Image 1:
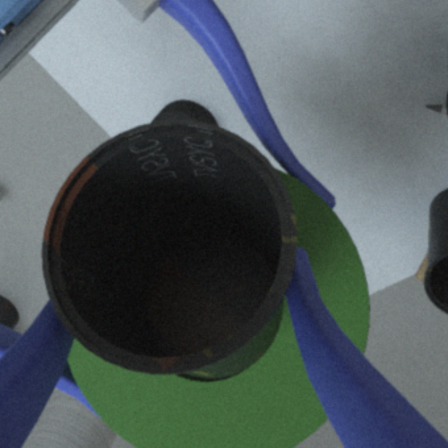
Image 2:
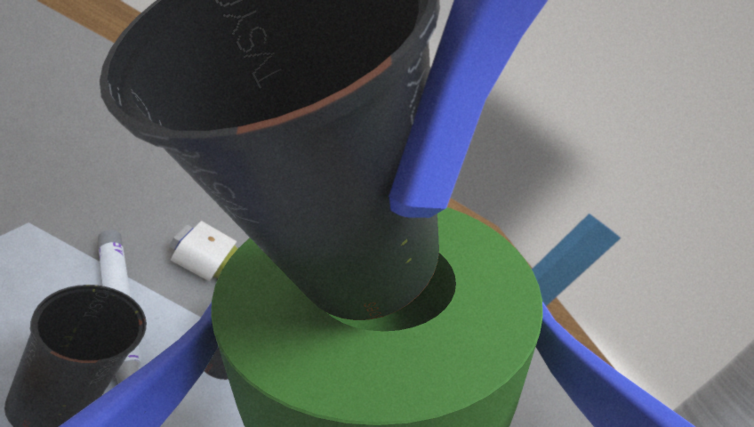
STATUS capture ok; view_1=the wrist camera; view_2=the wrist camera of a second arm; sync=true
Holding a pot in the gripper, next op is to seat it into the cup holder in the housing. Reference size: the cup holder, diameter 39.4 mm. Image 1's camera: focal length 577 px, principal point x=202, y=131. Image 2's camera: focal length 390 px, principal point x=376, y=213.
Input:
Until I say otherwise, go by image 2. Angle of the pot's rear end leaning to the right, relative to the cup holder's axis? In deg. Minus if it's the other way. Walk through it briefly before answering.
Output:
Tip at x=365, y=249
50 mm back along its center line: x=296, y=86
If it were straight, that would be at x=361, y=32
The difference has a component of 55.9 px to the left
At about 5.97 px/mm, that's 55.9 / 5.97 = 9.4 mm
Its rear end leans asin(9.4 / 50) = 11° that way, so its tip points to the right
=> -11
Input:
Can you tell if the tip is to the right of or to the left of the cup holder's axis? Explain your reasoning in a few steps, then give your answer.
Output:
Tip at x=365, y=249, cup holder at x=383, y=275
Gap along the axis ≈ 11.0 mm
Pushed straight in, it lands at x=366, y=282
Its miss has a component of 16.6 px to the left
Scale that way ≈ 3.7 px/mm
Offset = 16.6 / 3.7 = 4.5 mm
=> left
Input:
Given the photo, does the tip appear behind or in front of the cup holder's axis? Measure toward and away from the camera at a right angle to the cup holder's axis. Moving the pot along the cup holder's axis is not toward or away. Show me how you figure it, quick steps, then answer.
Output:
Image 2: tip at x=365, y=249, cup holder at x=383, y=275
Image 1: tip at x=212, y=301, cup holder at x=207, y=310
Let g be the gap along the axis, d the offset away from image 2's camera, and s the offset to the right in image 2
s ≈ -4.5 mm
In image 2 it looks 6.5 mm out along the axis: 0.76 g + 0.65 d + 0.02 s = 6.5
In image 1 it looks 1.6 mm across the axis (right is positive): 0.64 d - 0.77 s = 1.6
Solving: g = 11.2 mm, d = -2.9 mm
=> in front
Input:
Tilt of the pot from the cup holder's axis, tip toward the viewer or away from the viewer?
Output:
away
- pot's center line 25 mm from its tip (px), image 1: x=198, y=281
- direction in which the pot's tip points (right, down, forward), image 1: [0.14, 0.45, 0.88]
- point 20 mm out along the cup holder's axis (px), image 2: x=383, y=212
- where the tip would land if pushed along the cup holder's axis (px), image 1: x=210, y=291
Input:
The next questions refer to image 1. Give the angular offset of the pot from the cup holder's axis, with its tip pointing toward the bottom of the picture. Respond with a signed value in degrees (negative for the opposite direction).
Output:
+24
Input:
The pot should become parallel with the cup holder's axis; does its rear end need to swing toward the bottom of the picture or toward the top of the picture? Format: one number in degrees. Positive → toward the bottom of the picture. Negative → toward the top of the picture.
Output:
+24
